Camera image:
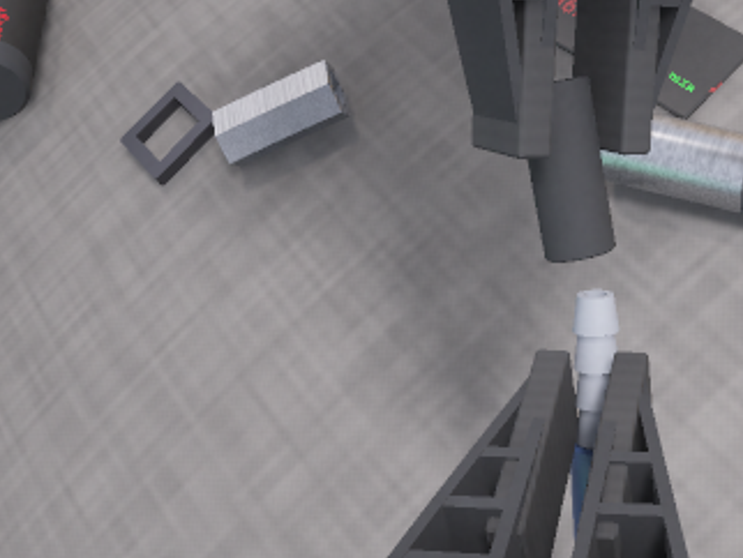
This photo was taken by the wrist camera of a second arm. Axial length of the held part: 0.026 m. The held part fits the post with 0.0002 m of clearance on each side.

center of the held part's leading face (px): (580, 253)
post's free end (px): (595, 294)
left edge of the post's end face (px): (576, 294)
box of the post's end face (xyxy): [576, 289, 613, 298]
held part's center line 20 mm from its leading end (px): (558, 123)
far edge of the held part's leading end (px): (581, 246)
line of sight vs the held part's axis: 79°
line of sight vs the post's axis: 76°
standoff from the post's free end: 5.6 mm
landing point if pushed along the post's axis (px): (581, 289)
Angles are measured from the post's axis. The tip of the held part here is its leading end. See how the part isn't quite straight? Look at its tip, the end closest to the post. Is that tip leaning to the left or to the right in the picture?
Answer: Right
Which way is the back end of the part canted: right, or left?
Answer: It's canted left.
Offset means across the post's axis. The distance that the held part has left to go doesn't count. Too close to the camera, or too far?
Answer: Too far.
